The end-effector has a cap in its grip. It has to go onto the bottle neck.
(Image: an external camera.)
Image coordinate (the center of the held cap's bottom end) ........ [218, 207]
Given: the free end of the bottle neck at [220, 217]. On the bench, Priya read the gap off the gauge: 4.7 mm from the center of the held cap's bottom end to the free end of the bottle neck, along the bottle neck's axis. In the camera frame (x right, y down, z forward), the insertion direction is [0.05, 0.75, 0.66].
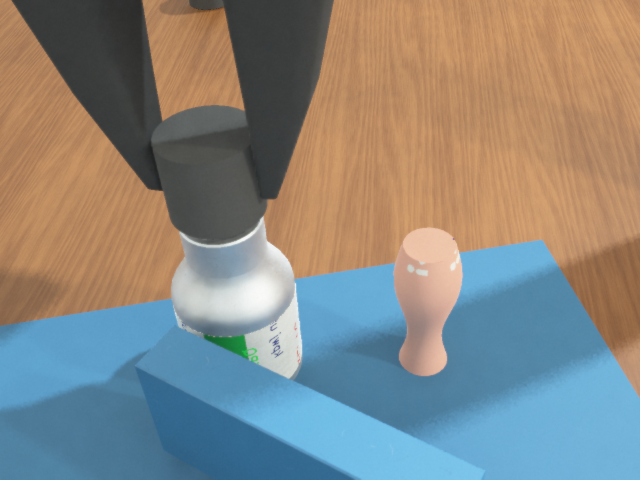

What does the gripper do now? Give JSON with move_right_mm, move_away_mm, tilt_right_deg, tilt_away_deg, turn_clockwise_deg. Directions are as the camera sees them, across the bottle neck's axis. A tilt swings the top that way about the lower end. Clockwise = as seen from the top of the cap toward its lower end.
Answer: {"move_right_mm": 0.0, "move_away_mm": 0.0, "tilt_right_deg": 0, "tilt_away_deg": 0, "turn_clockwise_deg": 0}
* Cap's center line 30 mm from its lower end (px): [205, 135]
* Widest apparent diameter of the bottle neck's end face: 82 px
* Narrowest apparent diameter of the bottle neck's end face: 51 px
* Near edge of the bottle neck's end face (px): [225, 244]
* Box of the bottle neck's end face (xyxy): [179, 192, 261, 244]
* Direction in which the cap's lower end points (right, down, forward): [0.05, 0.75, 0.66]
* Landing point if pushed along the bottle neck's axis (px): [220, 217]
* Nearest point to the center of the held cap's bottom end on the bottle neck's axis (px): [218, 207]
